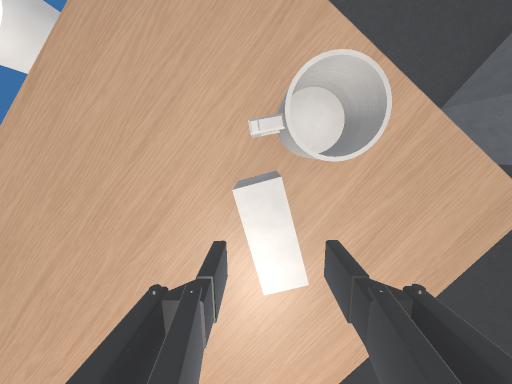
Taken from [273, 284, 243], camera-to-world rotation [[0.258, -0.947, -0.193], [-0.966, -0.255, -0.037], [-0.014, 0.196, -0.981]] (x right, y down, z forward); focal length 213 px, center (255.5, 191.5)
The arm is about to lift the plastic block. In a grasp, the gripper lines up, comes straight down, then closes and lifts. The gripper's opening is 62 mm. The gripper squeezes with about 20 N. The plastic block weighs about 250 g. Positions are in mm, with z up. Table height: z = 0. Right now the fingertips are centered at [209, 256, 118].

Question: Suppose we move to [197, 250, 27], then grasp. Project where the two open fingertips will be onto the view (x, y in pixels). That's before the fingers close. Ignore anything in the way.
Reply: [242, 227] and [300, 227]

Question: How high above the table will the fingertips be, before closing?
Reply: 27 mm

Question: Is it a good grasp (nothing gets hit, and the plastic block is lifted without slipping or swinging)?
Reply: Yes

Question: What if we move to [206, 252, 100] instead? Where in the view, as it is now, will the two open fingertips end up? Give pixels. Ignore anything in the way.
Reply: [235, 251] and [321, 250]

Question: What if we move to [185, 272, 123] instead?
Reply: [193, 289] and [290, 289]

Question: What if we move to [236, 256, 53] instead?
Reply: [244, 197] and [312, 196]

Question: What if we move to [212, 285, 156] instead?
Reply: [153, 279] and [289, 278]
